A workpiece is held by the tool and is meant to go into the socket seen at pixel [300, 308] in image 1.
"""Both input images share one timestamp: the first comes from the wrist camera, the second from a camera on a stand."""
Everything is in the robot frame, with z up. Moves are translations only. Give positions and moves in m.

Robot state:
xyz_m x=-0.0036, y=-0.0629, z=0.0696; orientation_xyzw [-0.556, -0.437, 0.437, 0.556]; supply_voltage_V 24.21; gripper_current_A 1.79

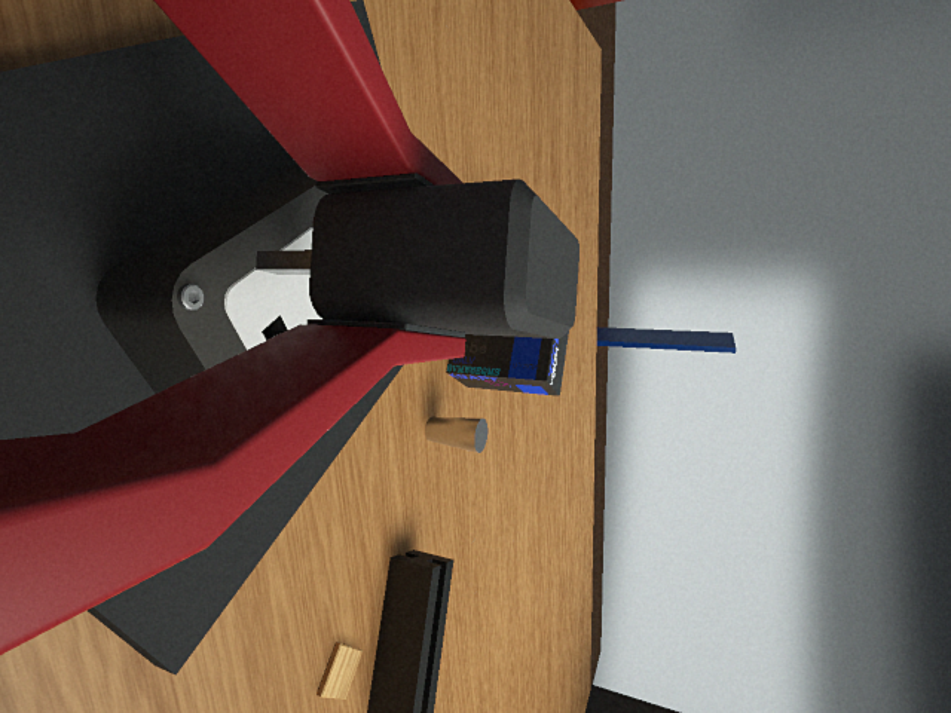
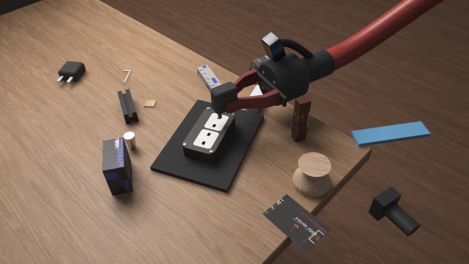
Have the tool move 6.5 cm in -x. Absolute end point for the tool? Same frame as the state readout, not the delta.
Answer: x=-0.0686, y=-0.0629, z=0.0696
